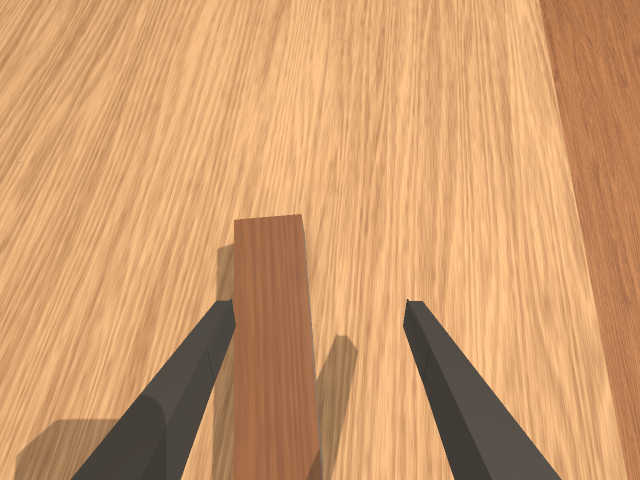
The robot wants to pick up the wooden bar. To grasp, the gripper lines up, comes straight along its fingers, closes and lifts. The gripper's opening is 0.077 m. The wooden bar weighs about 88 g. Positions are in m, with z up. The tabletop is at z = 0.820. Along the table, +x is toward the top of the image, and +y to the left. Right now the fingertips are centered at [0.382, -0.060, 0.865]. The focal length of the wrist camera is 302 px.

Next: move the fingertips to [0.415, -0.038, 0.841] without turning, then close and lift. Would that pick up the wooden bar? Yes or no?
Yes

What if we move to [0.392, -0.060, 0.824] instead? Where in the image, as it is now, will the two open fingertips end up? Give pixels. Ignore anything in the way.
[255, 302] and [385, 302]

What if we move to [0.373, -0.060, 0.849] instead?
[241, 335] and [398, 336]
